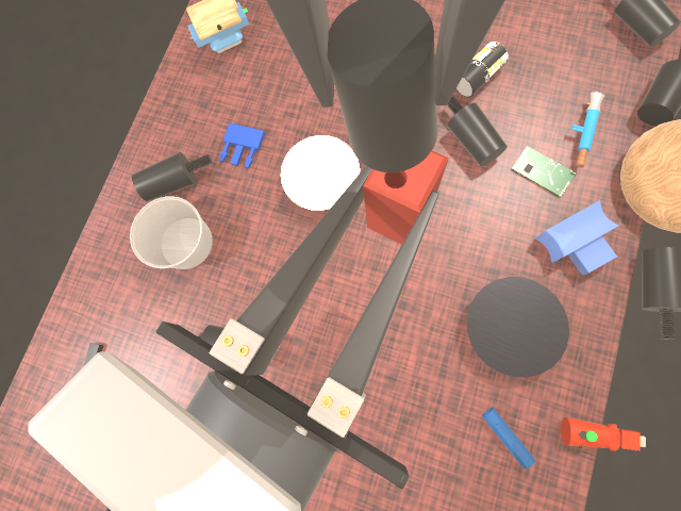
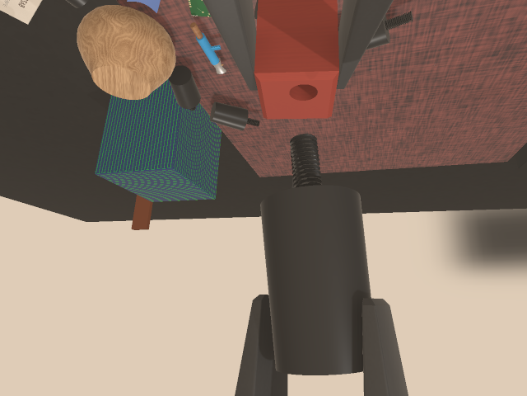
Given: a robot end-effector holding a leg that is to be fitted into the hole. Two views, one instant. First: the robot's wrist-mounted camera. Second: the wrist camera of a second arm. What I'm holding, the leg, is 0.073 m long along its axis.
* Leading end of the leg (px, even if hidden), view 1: (397, 159)
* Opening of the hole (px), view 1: (395, 178)
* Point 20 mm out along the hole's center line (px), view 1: (397, 159)
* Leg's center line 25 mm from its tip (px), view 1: (392, 130)
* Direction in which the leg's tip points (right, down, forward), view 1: [0.18, 0.24, 0.95]
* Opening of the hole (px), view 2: (303, 92)
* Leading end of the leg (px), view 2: (303, 140)
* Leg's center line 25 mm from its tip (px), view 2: (309, 206)
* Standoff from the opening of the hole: 19 mm
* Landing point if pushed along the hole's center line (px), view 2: (303, 92)
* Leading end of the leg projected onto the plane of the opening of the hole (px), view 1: (395, 178)
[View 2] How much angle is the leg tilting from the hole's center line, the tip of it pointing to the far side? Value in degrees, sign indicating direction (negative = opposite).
2.6
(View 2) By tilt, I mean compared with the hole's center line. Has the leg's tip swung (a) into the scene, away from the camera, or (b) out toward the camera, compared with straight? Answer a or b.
a
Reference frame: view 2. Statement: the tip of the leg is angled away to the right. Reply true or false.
false
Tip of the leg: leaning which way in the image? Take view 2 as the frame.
Left
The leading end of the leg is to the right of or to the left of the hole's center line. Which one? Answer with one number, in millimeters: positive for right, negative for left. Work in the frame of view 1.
0
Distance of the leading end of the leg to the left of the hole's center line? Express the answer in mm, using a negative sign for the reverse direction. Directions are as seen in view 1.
0
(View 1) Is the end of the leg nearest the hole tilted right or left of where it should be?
right
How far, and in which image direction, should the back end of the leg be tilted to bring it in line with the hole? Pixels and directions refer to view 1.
6.0° to the right
